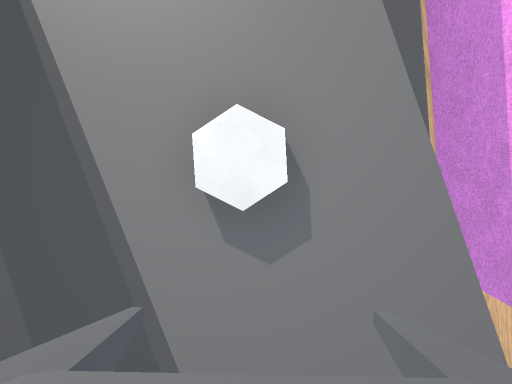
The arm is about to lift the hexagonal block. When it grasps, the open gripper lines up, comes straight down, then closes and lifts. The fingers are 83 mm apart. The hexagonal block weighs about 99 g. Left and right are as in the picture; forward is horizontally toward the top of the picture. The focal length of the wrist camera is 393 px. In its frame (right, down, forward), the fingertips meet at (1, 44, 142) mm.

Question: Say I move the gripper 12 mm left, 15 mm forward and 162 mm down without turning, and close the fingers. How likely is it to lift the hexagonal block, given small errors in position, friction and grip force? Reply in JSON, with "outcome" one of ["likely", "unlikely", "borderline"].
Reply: {"outcome": "unlikely"}

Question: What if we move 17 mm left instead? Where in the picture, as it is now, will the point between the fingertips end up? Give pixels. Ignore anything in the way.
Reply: (211, 314)

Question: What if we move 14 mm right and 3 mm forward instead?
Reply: (297, 306)

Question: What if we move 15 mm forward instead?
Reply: (258, 274)
